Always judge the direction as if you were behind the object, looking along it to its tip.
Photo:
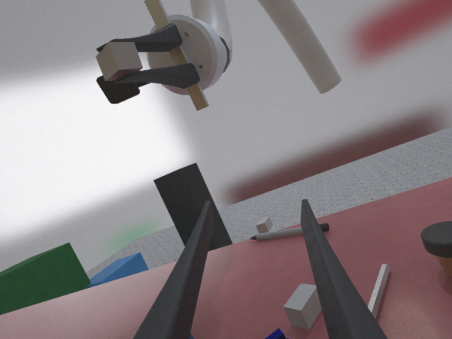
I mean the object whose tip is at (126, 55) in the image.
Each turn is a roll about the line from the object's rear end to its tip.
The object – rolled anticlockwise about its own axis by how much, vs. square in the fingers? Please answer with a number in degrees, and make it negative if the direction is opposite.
11
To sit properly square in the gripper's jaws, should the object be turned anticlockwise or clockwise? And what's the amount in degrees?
Clockwise, 11°
